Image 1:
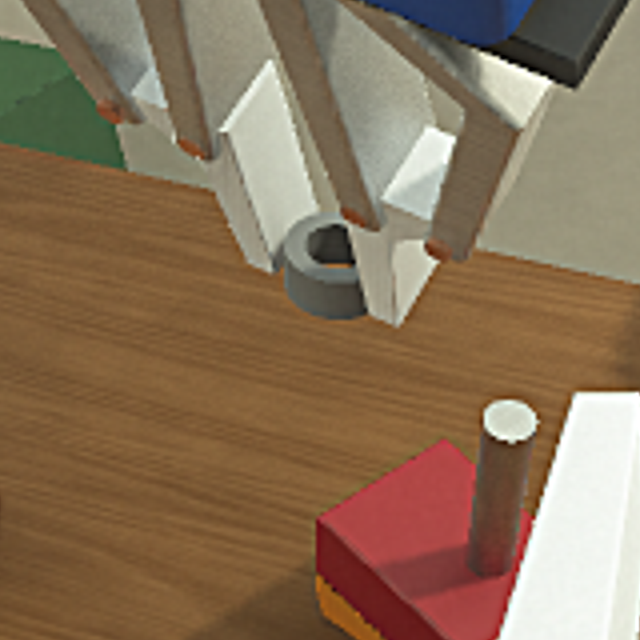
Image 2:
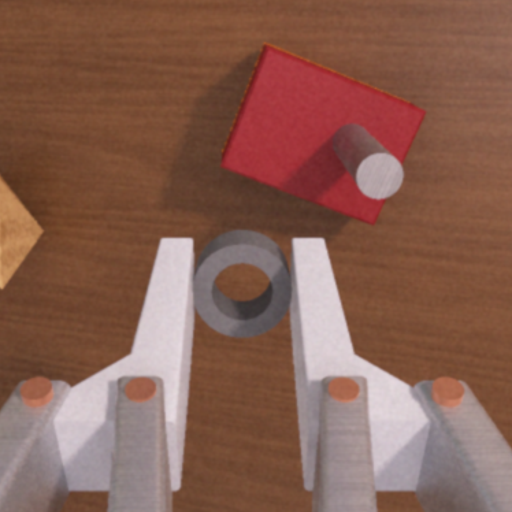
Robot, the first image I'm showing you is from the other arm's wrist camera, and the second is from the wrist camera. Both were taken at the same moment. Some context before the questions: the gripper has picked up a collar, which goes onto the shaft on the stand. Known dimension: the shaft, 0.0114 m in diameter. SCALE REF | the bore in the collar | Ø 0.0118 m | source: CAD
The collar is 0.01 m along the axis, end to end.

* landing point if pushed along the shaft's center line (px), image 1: (334, 400)
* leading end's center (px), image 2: (242, 274)
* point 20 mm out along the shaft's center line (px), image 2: (395, 195)
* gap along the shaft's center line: 34 mm
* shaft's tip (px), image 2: (379, 176)
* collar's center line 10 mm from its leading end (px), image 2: (242, 291)
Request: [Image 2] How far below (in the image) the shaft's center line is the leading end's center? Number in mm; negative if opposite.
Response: 13
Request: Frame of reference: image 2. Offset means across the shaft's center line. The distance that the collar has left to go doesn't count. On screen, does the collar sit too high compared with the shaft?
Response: No
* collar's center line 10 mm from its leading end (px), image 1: (338, 247)
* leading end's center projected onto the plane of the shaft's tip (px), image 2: (242, 229)
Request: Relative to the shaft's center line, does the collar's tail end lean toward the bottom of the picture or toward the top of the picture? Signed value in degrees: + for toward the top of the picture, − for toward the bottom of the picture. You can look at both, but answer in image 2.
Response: 0
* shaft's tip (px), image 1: (510, 420)
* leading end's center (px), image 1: (337, 284)
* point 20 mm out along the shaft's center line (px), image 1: (519, 357)
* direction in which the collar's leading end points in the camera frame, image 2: [0.00, -0.32, 0.95]
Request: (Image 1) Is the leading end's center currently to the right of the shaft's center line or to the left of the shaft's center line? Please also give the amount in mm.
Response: 36 mm left
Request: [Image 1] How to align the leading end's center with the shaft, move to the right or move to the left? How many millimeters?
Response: 36 mm right
